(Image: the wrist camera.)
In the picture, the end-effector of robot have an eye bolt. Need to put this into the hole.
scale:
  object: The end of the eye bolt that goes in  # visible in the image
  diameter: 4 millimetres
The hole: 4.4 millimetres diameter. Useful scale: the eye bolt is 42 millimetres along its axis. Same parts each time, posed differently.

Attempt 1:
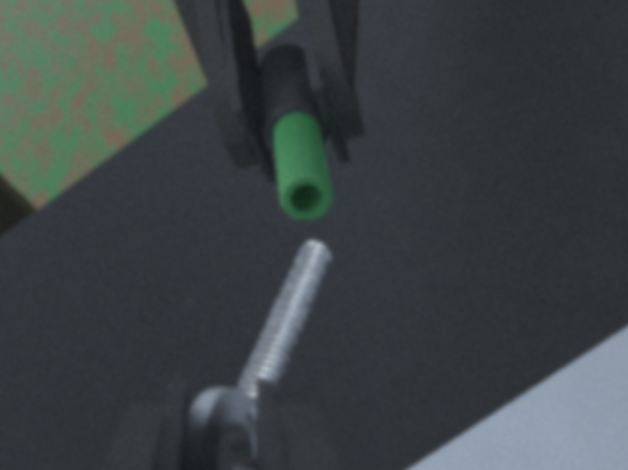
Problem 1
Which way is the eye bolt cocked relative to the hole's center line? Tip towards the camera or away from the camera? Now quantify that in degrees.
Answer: towards, 3.9 degrees
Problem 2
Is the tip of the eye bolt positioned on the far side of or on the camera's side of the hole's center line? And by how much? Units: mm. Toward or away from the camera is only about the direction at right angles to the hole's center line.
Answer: camera's side, 1 mm
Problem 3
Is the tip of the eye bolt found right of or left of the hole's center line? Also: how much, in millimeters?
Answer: 0 mm
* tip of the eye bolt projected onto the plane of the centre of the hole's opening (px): (306, 190)

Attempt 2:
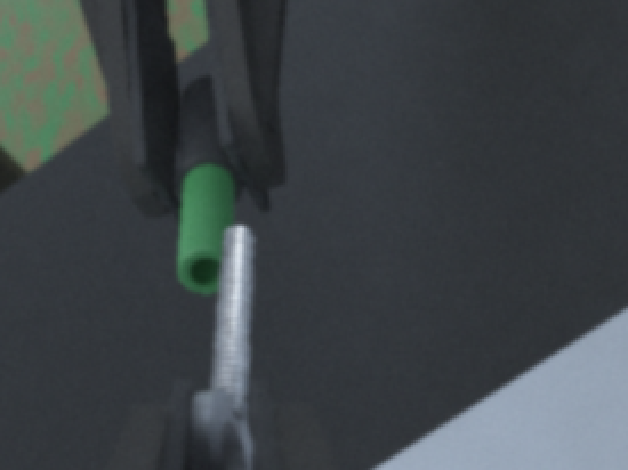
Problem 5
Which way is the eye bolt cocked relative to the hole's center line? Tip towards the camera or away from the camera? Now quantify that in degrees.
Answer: towards, 6.8 degrees
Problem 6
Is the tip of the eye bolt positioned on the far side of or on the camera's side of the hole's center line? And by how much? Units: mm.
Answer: camera's side, 5 mm
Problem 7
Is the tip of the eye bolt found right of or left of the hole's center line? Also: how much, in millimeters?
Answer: right, 4 mm
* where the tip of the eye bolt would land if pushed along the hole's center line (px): (239, 235)

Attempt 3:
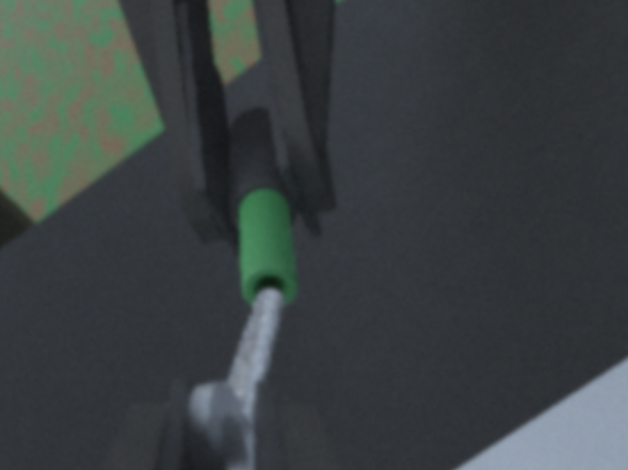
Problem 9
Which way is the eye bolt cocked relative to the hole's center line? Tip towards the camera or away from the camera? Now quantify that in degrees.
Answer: away, 7.9 degrees
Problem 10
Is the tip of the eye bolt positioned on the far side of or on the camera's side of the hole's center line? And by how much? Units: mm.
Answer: 0 mm
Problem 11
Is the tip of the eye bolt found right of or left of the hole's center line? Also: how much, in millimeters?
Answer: 0 mm
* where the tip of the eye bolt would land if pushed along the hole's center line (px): (269, 288)

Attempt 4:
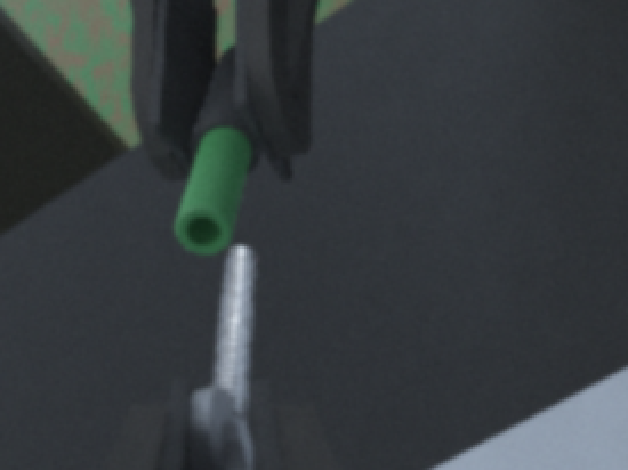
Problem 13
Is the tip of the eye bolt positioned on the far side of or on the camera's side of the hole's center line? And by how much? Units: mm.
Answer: far side, 2 mm
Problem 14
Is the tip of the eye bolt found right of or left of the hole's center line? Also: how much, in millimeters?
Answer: right, 5 mm
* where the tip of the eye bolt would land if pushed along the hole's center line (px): (242, 254)

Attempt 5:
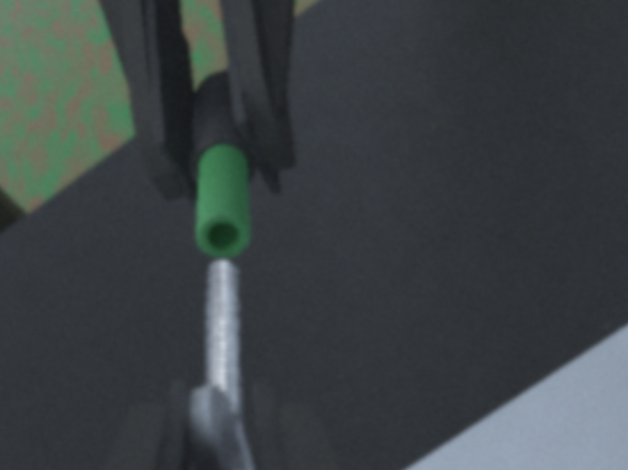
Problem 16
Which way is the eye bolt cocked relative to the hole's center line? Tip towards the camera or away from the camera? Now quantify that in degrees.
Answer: 0.0 degrees
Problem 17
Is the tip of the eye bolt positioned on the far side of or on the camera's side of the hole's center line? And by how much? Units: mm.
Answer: 0 mm
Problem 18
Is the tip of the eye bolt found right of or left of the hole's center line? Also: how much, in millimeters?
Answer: 0 mm
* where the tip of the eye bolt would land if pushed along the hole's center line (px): (223, 236)

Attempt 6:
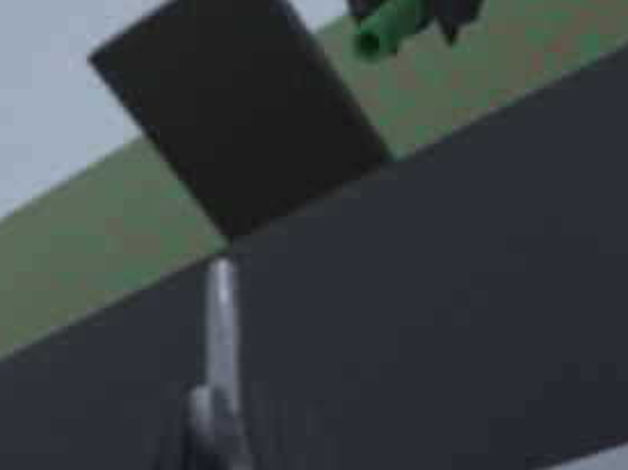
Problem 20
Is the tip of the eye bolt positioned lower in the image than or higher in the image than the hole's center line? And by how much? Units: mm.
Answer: lower, 9 mm
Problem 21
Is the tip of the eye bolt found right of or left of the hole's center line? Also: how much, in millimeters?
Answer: right, 4 mm
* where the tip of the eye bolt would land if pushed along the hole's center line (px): (388, 95)
